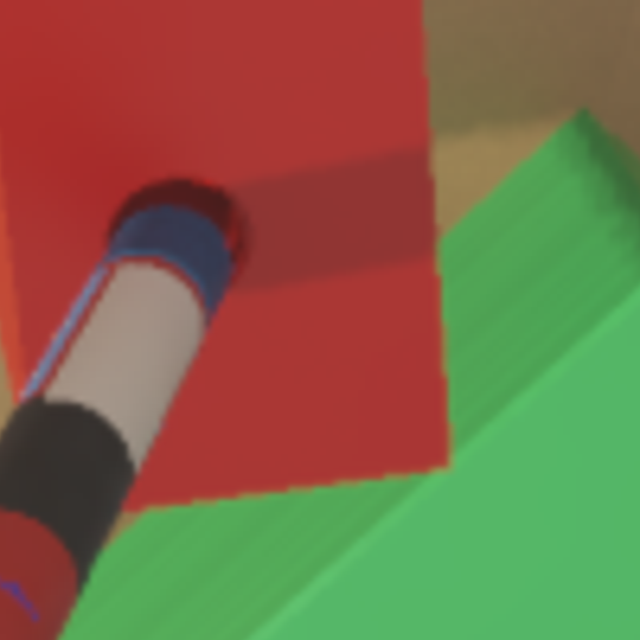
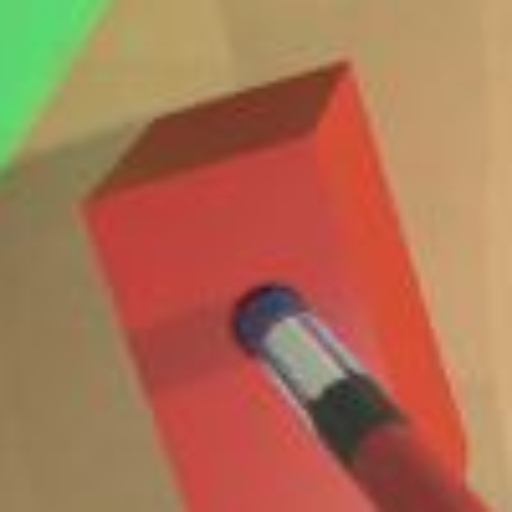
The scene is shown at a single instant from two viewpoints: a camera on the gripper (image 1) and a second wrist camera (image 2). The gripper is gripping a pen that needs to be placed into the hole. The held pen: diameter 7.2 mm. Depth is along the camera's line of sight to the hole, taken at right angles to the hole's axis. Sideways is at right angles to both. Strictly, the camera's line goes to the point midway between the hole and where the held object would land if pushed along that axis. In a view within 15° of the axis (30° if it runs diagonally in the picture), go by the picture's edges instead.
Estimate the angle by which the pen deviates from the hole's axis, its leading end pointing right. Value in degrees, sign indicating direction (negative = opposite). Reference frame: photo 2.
-18

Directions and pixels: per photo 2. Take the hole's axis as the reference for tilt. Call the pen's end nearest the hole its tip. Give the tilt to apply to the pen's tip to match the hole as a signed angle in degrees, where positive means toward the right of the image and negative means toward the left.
+18°

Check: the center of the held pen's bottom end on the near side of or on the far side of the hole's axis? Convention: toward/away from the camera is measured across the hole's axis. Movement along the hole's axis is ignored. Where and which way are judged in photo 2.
Near side

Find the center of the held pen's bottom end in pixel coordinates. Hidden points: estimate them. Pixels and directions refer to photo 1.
(174, 257)

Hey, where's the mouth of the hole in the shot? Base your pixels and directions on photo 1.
(178, 243)

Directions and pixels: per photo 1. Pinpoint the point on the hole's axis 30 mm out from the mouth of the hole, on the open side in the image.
(269, 491)

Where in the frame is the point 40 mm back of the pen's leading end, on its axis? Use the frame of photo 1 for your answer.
(21, 543)

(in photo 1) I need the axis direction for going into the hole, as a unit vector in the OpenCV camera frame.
[0.00, -0.38, 0.92]

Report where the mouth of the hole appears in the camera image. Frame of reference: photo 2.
(270, 323)

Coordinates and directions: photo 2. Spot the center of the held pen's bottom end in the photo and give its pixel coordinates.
(272, 321)

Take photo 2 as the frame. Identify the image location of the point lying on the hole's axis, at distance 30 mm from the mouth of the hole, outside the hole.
(234, 413)

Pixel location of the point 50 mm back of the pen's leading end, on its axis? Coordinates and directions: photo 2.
(412, 487)

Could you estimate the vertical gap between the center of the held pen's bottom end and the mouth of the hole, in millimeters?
1 mm

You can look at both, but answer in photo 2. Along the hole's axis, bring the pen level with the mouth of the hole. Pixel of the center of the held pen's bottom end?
(273, 318)

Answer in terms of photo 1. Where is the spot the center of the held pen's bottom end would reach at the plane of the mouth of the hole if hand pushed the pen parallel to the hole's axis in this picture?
(171, 250)
